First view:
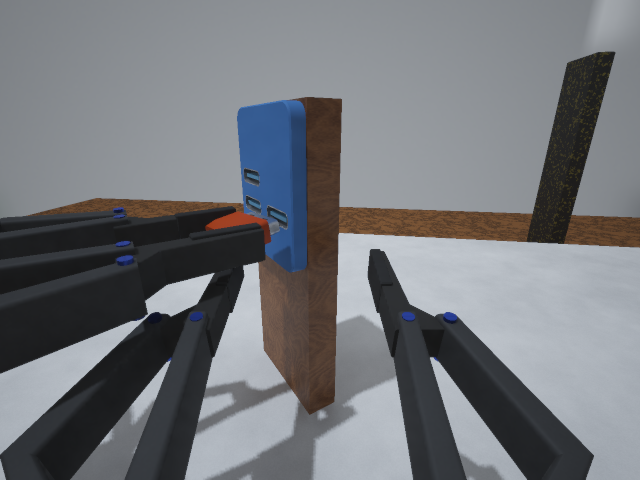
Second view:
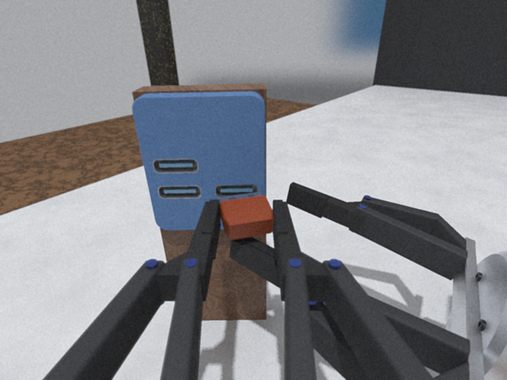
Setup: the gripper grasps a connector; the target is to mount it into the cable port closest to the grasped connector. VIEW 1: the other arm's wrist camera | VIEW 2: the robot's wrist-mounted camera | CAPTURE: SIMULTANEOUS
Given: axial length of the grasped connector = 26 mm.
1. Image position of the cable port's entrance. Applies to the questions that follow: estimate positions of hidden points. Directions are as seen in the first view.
(276, 216)

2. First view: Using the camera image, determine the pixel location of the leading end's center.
(264, 221)

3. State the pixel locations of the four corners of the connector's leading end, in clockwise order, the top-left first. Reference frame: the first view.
(249, 211), (278, 219), (280, 233), (251, 223)

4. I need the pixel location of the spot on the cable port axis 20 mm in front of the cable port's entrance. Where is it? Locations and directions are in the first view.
(240, 222)

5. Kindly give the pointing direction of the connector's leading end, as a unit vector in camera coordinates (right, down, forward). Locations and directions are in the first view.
[0.69, -0.36, 0.62]

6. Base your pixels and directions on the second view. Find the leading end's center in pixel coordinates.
(240, 199)

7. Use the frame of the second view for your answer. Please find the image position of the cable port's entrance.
(236, 191)

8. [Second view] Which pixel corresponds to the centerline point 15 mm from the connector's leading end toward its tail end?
(246, 215)

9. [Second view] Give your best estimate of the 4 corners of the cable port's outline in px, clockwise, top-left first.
(215, 185), (257, 185), (257, 196), (216, 197)

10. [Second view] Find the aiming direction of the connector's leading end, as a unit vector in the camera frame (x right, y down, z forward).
[-0.24, -0.57, 0.79]

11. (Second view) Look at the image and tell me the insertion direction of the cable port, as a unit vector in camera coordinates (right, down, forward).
[0.00, -0.47, 0.88]

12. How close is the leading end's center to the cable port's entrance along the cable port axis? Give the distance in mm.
8 mm

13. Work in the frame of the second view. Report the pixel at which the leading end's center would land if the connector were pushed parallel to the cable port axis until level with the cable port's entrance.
(241, 192)

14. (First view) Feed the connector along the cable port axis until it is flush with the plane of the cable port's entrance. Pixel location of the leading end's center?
(279, 219)

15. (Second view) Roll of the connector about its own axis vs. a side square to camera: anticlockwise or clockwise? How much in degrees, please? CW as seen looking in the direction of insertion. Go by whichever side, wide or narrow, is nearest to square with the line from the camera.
15° clockwise

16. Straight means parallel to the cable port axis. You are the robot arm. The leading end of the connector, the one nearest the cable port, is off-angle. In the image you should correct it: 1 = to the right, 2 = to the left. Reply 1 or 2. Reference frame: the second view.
1

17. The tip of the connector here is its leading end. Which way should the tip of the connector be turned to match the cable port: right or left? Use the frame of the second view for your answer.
Right

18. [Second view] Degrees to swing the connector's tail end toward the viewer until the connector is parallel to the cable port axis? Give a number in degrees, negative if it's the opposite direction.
+6

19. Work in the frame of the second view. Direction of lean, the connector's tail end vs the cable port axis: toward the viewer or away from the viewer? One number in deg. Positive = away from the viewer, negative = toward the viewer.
+6

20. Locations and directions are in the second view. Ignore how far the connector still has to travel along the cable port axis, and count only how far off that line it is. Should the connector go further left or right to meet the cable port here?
left

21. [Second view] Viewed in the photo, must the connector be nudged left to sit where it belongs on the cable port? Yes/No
Yes

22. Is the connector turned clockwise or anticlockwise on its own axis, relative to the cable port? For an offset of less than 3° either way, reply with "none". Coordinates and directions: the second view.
none

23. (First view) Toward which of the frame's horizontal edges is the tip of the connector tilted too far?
Toward the top edge

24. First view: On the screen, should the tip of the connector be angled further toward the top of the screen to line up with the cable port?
No
